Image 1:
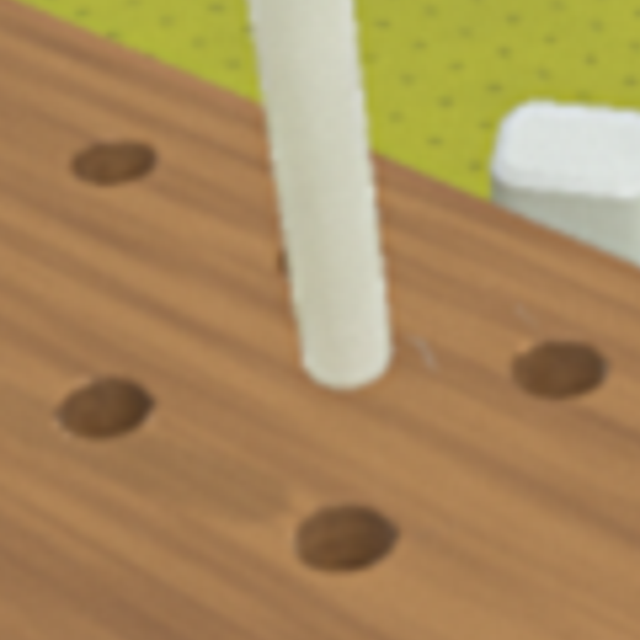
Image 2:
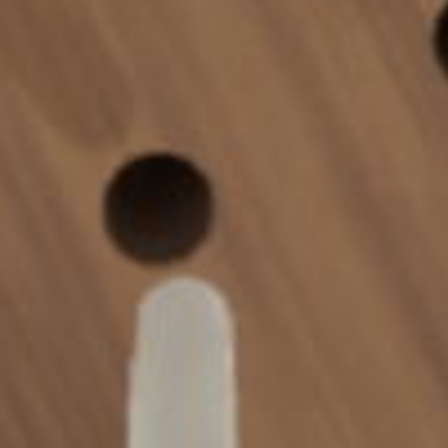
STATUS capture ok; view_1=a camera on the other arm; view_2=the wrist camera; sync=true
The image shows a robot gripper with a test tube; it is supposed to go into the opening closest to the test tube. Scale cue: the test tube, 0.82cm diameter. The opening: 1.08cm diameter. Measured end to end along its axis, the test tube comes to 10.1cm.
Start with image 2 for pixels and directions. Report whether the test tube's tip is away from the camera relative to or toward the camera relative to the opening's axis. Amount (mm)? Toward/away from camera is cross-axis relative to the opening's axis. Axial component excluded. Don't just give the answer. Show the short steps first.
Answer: Image 2: leading end at (182, 321), opening at (158, 209)
Image 1: leading end at (348, 361), opening at (343, 535)
Let g be the gap along the axis, d the offset away from image 2's camera, and s the offset to the right in image 2
s ≈ 1.2 mm
In image 2 it looks 9.3 mm out along the axis: 0.3 g + 0.95 d - 0.01 s = 9.3
In image 1 it looks 16.1 mm out along the axis: 0.76 g - 0.59 d + 0.27 s = 16.1
Solving: g = 22.8 mm, d = 2.6 mm
=> Away, 2.6 mm
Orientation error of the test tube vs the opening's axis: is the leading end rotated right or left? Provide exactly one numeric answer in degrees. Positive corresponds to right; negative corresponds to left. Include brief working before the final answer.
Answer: Leading end at (182, 321)
20 mm back along its center line: (182, 421)
If it were straight, that would be at (193, 415)
The difference has a component of 10.8 px left
At about 12.9 px/mm, that's 10.8 / 12.9 = 0.8 mm
Its tail end leans asin(0.8 / 20) = 2° that way, so its leading end points right
=> +2
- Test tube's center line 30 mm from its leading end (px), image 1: (309, 72)
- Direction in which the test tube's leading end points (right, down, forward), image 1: [0.07, 0.63, 0.77]
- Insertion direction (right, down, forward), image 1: [0.05, 0.66, 0.75]
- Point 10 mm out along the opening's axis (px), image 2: (161, 244)
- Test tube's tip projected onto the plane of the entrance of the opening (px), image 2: (173, 234)
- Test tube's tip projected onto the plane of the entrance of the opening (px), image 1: (365, 545)
